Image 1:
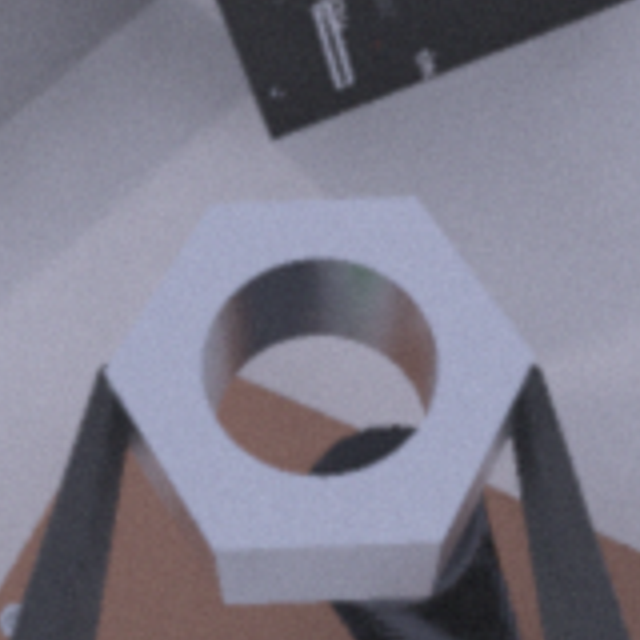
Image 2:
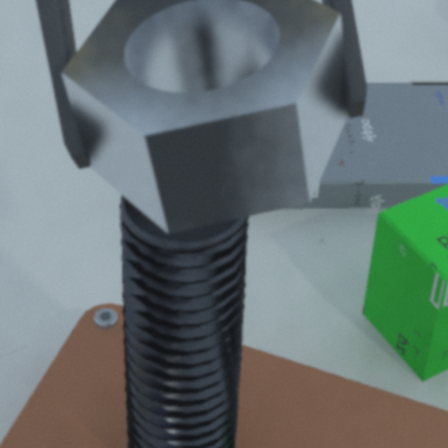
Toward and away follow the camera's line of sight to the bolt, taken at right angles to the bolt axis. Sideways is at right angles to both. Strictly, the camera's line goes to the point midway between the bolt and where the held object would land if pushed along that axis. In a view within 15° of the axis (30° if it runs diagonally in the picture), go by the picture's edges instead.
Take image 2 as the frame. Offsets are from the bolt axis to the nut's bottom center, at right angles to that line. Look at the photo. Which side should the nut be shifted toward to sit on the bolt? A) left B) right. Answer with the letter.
A
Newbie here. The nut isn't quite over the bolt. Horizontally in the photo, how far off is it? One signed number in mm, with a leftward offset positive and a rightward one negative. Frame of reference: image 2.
-4.9 mm
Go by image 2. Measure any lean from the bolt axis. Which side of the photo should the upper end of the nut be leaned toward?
The right.
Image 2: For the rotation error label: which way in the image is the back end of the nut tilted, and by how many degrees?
Left, 10°
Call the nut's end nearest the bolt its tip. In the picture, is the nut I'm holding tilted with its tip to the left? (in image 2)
No
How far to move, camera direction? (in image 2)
2.8 mm away from the camera.
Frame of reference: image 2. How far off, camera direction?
2.8 mm too close to the camera.
